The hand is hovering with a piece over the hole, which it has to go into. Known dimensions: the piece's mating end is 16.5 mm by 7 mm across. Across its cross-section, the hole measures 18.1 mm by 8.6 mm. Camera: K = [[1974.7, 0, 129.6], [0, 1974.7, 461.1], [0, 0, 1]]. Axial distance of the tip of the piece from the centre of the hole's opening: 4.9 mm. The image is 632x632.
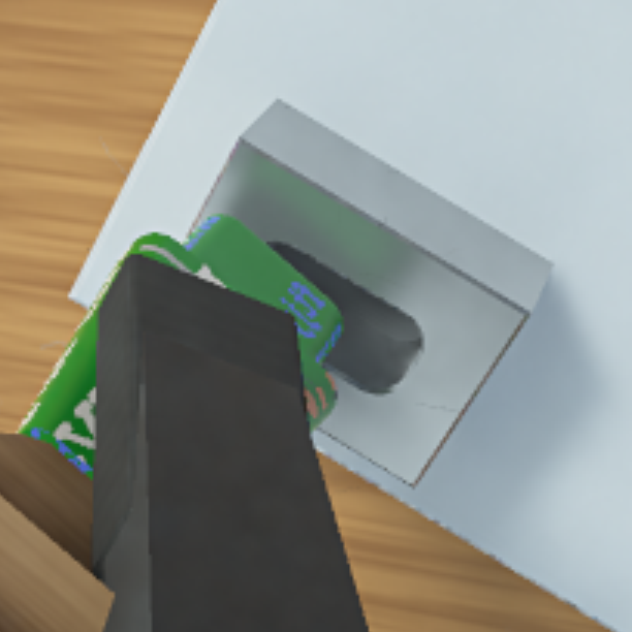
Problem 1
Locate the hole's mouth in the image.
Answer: (327, 318)
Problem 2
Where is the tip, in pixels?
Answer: (265, 285)
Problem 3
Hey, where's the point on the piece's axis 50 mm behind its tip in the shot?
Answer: (61, 539)
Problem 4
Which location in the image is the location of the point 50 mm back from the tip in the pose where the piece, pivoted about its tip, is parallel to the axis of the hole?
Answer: (72, 528)
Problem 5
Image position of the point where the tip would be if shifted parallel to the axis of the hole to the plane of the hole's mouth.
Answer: (279, 267)
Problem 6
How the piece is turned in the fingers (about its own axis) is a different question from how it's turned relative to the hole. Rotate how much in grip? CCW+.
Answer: +11°
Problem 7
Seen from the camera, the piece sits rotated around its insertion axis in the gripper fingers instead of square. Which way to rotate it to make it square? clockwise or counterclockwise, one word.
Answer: counterclockwise
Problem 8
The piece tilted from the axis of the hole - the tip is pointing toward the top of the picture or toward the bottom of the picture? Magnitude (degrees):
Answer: up, 1°
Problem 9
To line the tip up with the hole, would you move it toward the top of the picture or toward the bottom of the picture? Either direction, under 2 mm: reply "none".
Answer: down
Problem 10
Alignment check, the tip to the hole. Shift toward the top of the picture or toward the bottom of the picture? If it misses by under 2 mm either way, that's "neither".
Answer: down
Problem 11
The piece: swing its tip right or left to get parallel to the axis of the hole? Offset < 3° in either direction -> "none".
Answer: none
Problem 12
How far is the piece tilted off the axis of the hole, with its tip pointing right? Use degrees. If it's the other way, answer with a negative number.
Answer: 1
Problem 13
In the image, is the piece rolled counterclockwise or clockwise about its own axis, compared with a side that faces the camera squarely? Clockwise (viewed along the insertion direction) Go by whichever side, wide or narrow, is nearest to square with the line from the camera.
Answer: clockwise
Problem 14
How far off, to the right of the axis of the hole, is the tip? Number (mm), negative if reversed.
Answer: -4.9
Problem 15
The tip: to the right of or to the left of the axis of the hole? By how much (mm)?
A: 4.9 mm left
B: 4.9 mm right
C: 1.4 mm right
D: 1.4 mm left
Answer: A
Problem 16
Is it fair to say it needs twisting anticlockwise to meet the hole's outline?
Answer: Yes
